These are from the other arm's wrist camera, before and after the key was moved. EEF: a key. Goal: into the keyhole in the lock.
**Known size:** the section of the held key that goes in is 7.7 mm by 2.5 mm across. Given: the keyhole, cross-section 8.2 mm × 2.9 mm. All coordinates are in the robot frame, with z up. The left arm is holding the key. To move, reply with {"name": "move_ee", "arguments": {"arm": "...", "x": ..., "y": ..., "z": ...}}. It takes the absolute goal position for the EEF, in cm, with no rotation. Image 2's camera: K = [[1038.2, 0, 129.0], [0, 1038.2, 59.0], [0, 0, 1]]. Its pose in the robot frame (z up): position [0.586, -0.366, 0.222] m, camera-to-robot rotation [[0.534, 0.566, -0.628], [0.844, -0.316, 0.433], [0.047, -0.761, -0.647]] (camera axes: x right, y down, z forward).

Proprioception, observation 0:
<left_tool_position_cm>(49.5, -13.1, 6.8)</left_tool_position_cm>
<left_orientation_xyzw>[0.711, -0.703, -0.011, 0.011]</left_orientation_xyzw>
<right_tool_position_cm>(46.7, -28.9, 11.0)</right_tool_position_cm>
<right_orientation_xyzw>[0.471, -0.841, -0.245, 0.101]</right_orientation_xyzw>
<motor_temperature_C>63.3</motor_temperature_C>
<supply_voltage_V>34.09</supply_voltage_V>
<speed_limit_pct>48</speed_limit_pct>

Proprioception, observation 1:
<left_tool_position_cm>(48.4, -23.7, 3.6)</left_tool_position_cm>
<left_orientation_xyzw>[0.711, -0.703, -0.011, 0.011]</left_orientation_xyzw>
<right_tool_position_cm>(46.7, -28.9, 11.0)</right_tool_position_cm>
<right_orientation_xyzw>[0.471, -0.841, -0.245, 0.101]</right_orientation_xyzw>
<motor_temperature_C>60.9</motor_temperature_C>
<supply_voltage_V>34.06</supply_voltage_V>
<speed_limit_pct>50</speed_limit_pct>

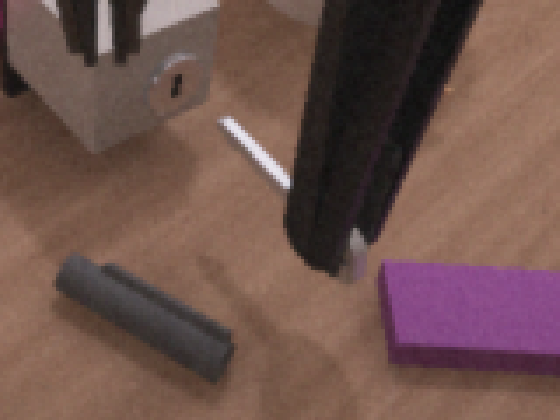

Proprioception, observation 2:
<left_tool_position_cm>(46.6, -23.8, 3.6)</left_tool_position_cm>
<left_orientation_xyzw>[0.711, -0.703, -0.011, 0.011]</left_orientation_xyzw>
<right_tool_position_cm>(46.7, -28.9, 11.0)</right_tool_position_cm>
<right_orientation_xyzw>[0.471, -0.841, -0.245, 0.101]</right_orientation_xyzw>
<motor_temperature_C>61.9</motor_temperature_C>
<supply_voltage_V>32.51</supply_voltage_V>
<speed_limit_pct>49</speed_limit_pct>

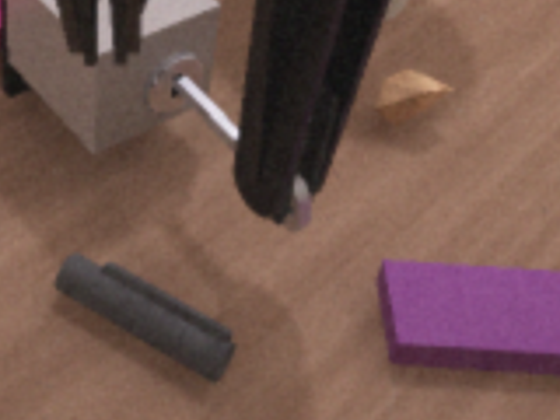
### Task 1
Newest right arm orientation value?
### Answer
[0.471, -0.841, -0.245, 0.101]
